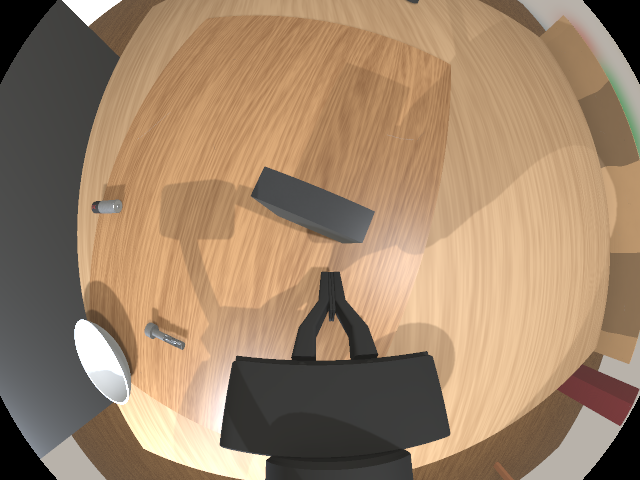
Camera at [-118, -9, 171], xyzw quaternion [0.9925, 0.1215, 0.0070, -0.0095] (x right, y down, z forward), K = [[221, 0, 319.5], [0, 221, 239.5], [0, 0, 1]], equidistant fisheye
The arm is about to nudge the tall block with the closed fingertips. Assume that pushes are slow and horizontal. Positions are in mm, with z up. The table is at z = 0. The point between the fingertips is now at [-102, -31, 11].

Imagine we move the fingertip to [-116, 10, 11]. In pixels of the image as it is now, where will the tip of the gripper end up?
[325, 218]

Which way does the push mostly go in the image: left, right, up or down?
up

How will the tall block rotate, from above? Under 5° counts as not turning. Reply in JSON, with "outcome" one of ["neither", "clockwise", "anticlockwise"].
{"outcome": "anticlockwise"}

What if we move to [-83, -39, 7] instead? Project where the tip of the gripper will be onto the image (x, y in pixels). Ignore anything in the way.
[351, 293]
